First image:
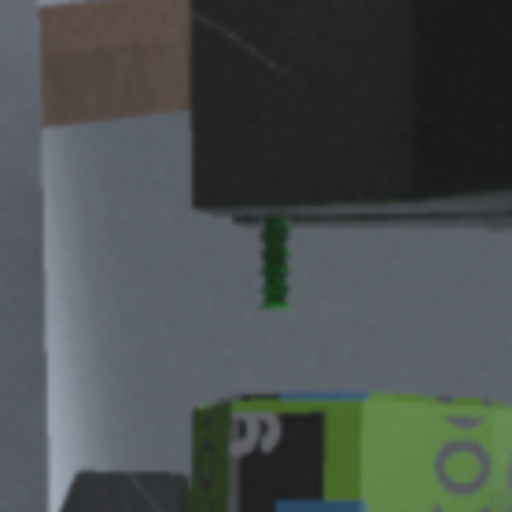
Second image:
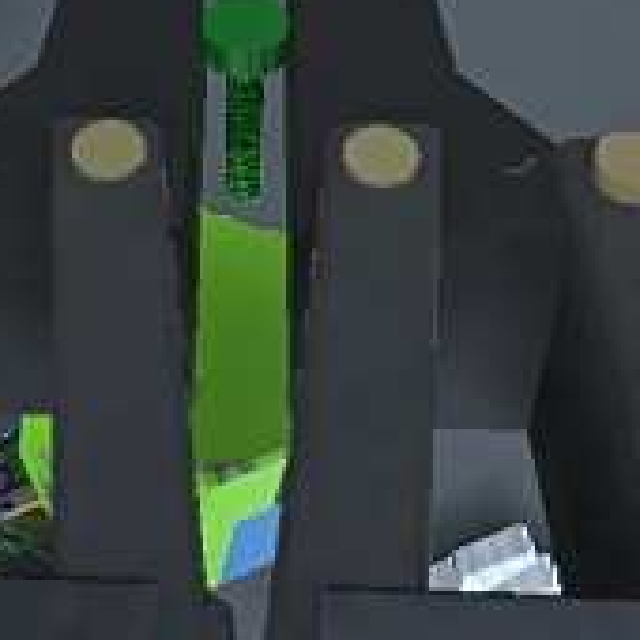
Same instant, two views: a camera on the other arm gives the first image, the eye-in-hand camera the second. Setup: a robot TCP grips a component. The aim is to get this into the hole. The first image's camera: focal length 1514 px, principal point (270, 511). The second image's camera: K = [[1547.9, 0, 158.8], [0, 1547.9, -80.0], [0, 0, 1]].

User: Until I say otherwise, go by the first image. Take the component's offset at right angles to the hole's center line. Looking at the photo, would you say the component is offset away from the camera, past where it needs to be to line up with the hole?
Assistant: Yes
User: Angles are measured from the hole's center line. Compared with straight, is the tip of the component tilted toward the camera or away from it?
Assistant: The tip is tilted 8° away from the camera.
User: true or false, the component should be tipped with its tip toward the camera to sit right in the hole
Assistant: true
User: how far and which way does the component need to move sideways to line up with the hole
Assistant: 12.7 mm right
